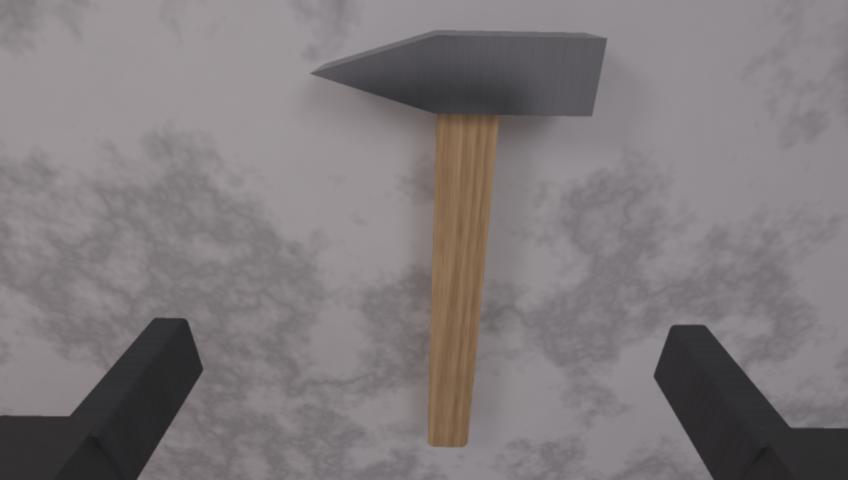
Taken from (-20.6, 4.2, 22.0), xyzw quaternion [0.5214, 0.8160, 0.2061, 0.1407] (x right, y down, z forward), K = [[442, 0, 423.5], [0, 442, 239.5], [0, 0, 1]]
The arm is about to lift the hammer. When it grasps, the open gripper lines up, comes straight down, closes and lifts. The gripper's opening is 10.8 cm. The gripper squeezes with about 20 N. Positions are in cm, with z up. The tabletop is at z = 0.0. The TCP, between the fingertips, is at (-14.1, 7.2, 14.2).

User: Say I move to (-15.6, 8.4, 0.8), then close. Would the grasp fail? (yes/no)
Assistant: no
